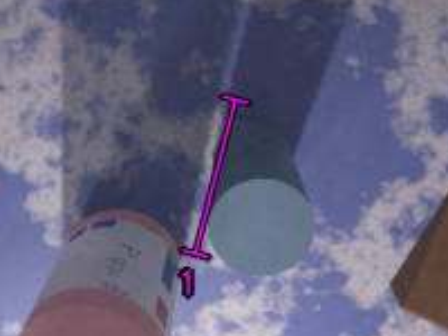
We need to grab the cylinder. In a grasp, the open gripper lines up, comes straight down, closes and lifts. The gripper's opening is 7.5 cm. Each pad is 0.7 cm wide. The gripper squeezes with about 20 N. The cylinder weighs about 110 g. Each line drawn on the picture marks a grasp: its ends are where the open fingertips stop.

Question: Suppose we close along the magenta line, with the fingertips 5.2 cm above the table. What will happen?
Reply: A finger catches its edge, and pushes it aside.
